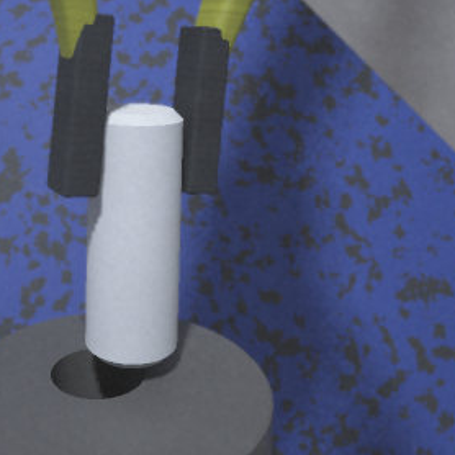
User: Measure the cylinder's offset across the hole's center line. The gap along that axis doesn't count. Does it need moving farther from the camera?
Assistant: No.
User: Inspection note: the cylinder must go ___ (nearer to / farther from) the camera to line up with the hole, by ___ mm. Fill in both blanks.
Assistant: Nearer to, 2.6 mm
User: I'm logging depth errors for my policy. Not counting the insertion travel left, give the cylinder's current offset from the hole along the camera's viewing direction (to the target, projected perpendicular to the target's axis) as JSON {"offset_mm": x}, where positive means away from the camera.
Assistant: {"offset_mm": 2.6}
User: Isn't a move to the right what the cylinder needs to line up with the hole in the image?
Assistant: No
